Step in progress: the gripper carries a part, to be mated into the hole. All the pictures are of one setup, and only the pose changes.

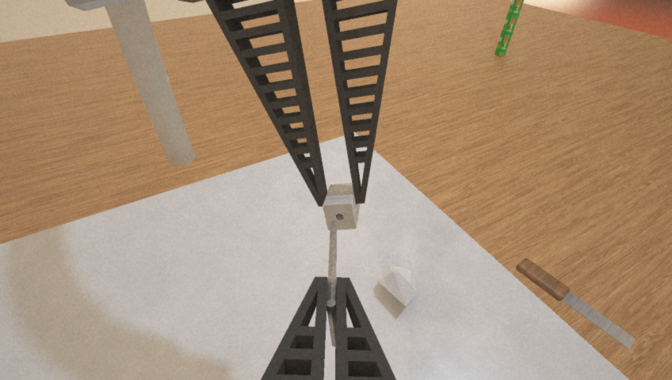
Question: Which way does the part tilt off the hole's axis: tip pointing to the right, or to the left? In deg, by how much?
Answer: left, 8°

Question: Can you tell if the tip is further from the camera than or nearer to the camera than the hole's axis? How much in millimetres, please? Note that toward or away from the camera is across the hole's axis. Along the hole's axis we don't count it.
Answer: nearer, 1 mm

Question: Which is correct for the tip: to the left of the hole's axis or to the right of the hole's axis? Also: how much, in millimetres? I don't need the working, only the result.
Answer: left, 2 mm

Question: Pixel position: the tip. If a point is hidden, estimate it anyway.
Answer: (333, 222)

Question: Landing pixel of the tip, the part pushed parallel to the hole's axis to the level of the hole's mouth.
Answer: (336, 214)

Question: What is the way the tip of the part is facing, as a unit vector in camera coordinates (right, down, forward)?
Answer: [0.01, -0.45, 0.89]

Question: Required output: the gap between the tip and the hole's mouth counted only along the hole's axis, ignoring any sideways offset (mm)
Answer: 8 mm

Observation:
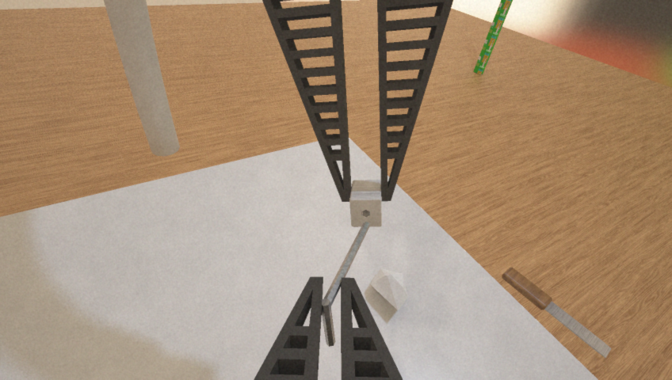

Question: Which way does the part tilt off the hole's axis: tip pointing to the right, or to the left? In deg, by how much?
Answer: right, 14°

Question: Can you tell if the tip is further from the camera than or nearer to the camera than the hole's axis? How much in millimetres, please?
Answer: further, 2 mm

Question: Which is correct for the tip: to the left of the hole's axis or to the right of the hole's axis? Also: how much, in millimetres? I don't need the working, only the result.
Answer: right, 1 mm

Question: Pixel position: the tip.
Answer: (366, 224)

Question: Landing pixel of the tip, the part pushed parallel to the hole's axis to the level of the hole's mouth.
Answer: (366, 217)

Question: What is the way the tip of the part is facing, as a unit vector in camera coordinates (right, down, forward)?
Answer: [0.35, -0.44, 0.83]

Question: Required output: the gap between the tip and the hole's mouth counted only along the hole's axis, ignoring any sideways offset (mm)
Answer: 6 mm

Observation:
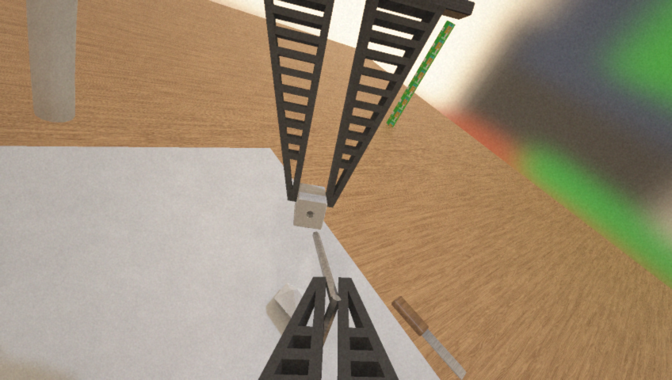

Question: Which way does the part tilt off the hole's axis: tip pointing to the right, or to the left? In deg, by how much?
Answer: left, 6°

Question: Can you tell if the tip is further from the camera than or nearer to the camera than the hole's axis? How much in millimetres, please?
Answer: further, 5 mm

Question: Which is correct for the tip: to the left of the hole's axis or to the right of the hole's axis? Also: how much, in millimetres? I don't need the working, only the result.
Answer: right, 3 mm

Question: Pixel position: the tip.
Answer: (315, 234)

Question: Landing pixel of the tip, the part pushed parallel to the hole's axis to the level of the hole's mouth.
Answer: (315, 223)

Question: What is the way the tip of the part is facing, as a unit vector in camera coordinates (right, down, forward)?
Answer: [-0.18, -0.30, 0.94]

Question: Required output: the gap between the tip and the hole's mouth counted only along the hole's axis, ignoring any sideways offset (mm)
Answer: 11 mm

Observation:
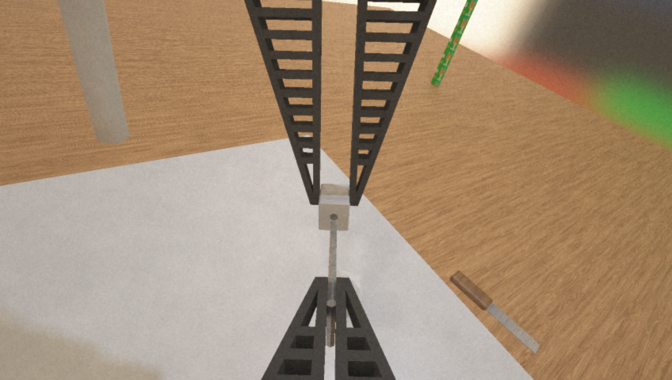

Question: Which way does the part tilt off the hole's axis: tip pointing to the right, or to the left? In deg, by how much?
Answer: 0°

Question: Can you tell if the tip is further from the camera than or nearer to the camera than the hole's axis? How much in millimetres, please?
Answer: 0 mm

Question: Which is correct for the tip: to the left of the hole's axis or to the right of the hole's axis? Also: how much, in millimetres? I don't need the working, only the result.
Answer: 0 mm

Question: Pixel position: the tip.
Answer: (333, 222)

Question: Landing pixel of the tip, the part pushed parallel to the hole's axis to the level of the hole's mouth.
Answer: (333, 217)

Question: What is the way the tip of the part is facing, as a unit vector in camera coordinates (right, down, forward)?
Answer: [0.01, -0.45, 0.89]

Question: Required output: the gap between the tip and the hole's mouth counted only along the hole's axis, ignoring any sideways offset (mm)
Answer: 5 mm

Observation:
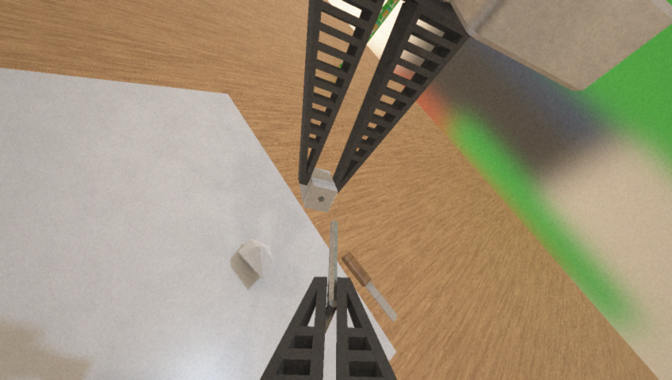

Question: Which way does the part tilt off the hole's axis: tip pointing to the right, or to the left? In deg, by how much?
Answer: right, 11°

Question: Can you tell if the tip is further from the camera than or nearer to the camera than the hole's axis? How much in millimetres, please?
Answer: nearer, 6 mm

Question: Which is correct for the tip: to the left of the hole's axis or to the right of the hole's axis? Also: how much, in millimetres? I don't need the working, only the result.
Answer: right, 3 mm

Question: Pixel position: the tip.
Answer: (334, 222)

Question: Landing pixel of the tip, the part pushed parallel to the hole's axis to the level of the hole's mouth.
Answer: (323, 190)

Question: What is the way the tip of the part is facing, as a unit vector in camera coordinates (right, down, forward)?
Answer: [0.01, -0.45, 0.89]

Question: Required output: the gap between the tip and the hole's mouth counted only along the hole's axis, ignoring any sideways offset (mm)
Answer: 29 mm

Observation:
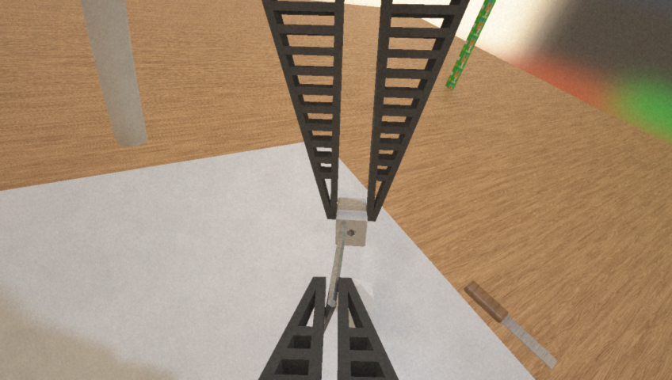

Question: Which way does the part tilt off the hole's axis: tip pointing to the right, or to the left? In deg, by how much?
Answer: right, 3°

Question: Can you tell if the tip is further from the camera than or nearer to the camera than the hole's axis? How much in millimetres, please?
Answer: nearer, 6 mm

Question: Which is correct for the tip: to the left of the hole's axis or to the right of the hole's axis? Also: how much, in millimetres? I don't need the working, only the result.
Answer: left, 4 mm

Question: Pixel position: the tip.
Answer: (343, 223)

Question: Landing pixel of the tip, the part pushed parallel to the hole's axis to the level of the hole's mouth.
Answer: (343, 223)

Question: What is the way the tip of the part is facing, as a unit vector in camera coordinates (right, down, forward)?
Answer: [0.11, -0.44, 0.89]

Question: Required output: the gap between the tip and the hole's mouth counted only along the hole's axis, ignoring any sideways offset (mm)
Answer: 0 mm

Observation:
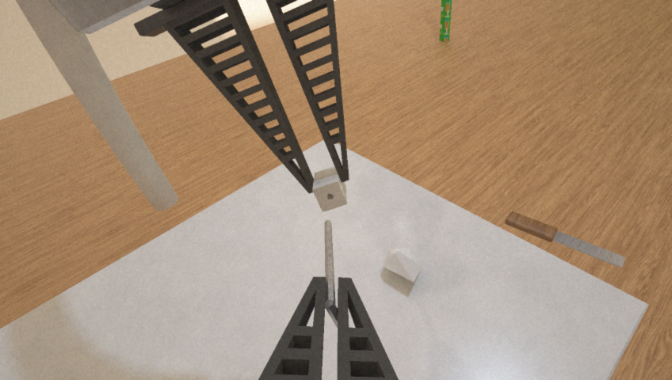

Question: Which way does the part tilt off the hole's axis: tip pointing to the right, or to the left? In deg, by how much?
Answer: left, 2°

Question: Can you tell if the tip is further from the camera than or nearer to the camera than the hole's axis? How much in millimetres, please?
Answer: further, 1 mm

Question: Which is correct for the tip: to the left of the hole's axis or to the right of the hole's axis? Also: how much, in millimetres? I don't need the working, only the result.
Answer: left, 1 mm

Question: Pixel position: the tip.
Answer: (328, 222)

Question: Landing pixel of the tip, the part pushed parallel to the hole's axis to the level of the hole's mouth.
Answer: (328, 198)

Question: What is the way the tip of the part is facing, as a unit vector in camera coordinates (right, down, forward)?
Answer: [-0.03, -0.45, 0.89]

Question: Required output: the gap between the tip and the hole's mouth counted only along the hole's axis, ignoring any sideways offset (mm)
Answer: 26 mm

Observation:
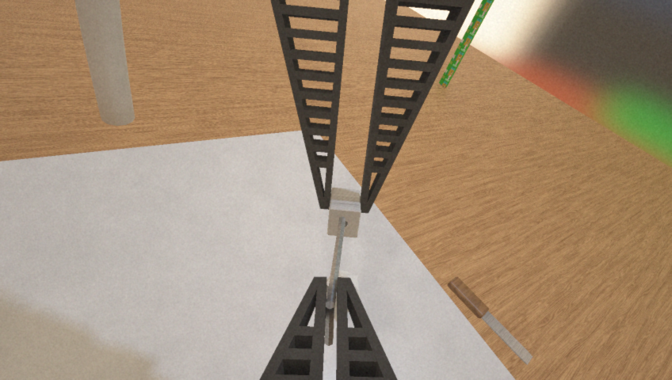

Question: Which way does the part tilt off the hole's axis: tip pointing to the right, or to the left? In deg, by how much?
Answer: right, 3°

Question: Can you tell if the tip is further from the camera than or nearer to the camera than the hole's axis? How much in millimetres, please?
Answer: nearer, 4 mm

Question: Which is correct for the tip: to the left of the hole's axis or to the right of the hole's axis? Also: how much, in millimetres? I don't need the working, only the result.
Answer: left, 1 mm

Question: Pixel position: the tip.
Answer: (342, 218)

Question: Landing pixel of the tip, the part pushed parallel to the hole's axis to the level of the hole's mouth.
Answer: (342, 217)

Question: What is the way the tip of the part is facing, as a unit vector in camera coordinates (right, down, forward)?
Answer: [0.10, -0.50, 0.86]

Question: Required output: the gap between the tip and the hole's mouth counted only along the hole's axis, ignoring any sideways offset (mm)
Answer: 1 mm
